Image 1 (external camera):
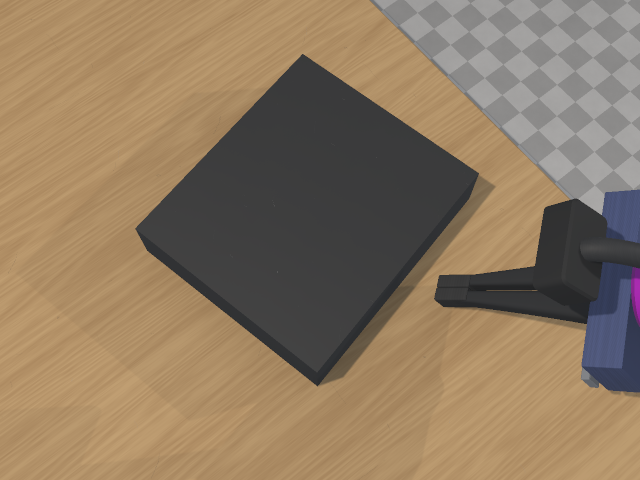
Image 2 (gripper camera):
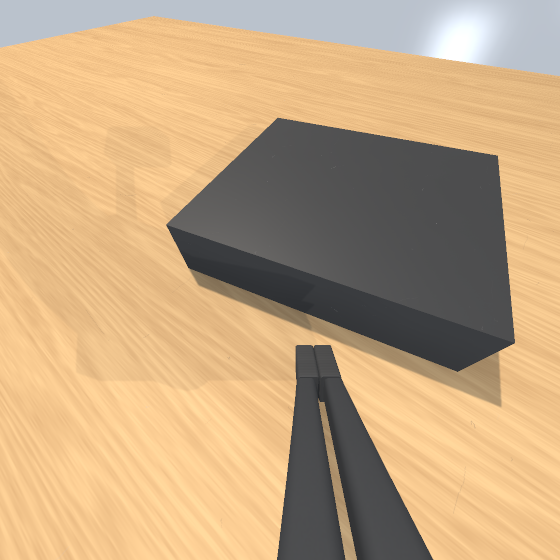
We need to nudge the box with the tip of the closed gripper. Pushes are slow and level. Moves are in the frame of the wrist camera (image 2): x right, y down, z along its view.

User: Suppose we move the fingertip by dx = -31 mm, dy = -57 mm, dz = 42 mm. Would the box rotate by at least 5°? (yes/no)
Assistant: yes

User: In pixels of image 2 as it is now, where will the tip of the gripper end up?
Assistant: [264, 263]

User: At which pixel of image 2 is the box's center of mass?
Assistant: [344, 211]
